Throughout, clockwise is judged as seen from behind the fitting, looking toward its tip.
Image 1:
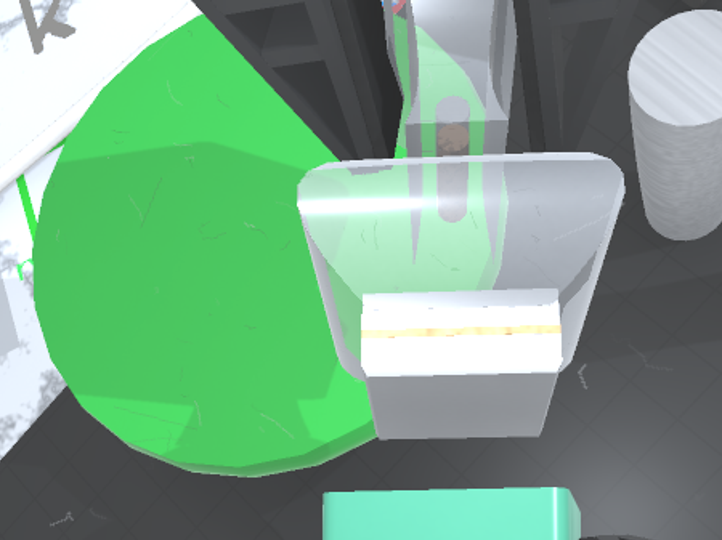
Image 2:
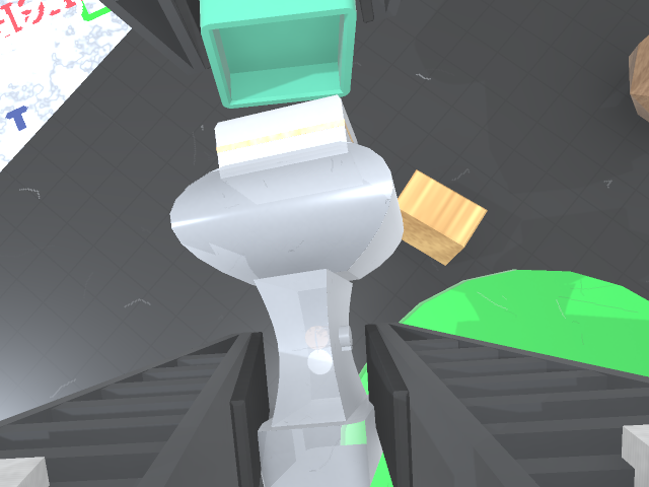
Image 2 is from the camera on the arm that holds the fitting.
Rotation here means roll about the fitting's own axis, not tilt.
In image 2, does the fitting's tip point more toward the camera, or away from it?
Away
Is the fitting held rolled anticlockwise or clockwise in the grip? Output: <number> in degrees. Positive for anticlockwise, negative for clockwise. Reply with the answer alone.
11
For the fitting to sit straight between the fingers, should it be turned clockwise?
Yes
